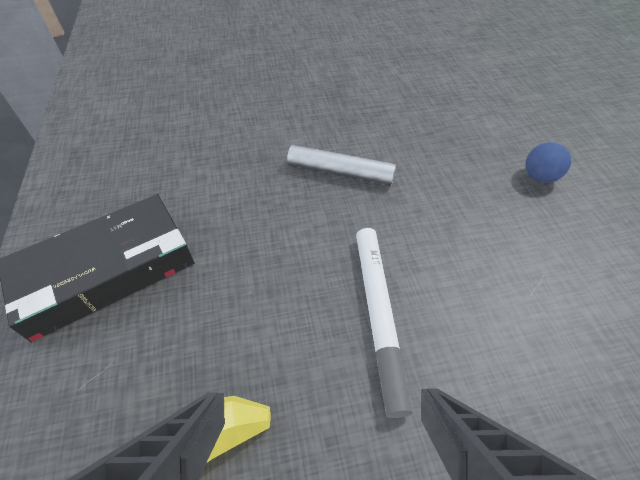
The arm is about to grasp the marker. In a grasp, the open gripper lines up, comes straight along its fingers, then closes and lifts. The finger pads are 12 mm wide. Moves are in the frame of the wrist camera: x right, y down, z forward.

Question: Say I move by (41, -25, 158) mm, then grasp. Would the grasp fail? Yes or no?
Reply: No

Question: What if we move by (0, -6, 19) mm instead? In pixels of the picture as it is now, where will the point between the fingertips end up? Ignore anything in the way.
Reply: (322, 370)

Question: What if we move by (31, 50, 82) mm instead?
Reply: (377, 436)

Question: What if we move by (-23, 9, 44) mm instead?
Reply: (272, 387)
